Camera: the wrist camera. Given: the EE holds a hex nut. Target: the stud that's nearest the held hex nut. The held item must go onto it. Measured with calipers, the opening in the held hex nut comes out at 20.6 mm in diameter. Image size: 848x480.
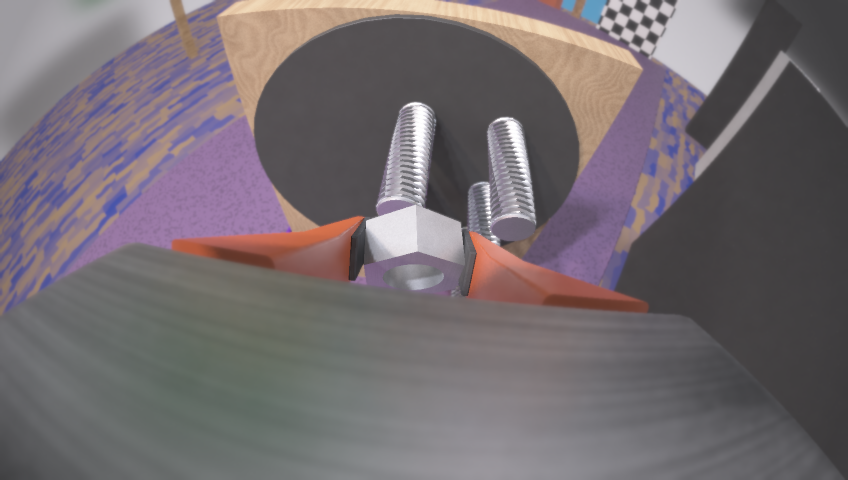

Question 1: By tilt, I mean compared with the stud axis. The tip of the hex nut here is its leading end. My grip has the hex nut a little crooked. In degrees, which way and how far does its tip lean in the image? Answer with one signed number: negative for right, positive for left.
8.0°

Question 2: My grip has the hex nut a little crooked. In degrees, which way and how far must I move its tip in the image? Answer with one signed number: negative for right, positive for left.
-8.0°

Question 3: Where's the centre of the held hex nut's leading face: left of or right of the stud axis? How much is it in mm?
6 mm right

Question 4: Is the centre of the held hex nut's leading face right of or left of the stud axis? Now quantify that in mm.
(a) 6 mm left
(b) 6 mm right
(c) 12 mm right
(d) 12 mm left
b

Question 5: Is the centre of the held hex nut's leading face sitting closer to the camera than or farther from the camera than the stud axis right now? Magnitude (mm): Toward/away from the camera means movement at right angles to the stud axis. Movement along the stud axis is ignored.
8 mm closer

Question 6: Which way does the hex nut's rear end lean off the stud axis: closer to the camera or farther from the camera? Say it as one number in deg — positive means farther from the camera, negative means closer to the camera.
-1.1

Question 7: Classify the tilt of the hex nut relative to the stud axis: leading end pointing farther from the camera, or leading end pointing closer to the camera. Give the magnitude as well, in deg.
1.1 degrees farther

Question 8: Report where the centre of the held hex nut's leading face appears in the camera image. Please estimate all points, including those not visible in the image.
(412, 235)

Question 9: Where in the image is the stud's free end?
(399, 213)

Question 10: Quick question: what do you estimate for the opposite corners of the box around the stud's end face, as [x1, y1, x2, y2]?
[377, 199, 422, 226]

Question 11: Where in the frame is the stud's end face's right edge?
(421, 217)

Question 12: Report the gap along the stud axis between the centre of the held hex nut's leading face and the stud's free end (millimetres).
14

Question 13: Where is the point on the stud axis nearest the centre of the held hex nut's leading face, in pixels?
(394, 242)

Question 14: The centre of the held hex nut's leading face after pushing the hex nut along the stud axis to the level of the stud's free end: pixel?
(416, 205)

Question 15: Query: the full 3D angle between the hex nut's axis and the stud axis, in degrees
8.1
